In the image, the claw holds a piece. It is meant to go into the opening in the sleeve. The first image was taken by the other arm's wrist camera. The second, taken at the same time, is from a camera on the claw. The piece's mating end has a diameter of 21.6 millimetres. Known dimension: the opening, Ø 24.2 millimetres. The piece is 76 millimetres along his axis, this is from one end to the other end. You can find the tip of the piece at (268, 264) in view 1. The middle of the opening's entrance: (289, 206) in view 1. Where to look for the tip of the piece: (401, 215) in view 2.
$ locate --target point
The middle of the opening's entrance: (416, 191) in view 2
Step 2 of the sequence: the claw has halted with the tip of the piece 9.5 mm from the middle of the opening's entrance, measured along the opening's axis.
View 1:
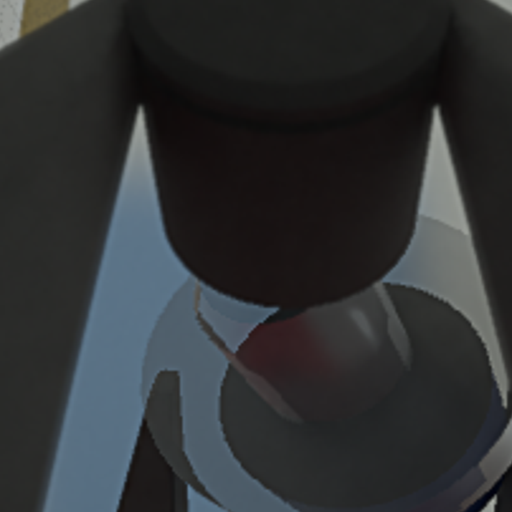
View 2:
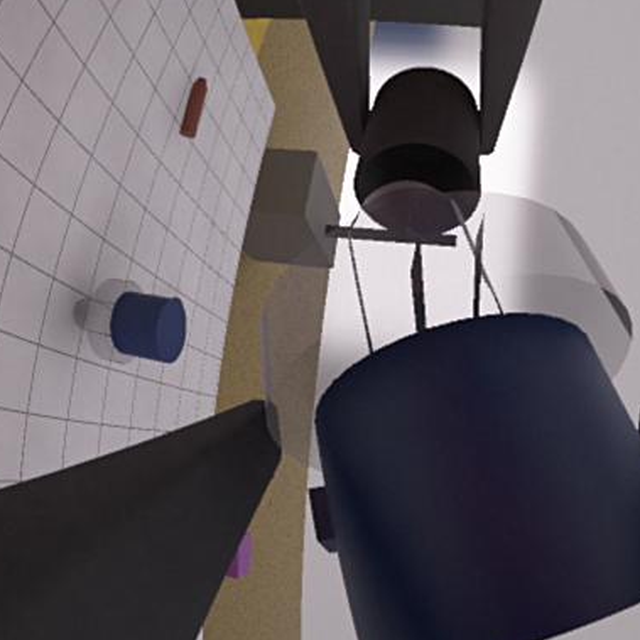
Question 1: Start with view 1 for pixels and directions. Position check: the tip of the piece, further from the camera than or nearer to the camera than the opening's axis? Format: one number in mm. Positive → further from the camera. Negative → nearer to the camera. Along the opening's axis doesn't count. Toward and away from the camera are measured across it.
-2
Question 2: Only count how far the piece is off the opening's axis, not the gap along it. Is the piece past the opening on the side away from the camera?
No
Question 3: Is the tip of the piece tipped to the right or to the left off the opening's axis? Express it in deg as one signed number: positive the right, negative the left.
-16
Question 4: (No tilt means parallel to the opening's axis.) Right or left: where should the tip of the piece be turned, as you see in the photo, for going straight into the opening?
right
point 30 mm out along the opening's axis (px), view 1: (289, 328)
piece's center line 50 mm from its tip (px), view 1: (365, 407)
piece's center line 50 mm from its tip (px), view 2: (477, 458)
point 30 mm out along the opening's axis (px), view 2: (405, 306)
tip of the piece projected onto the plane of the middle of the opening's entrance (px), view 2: (405, 184)
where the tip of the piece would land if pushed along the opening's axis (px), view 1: (266, 219)
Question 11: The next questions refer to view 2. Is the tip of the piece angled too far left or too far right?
Too far left
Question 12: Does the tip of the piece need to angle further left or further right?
Further right
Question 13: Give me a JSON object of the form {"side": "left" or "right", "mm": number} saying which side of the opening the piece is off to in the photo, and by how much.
{"side": "left", "mm": 3}
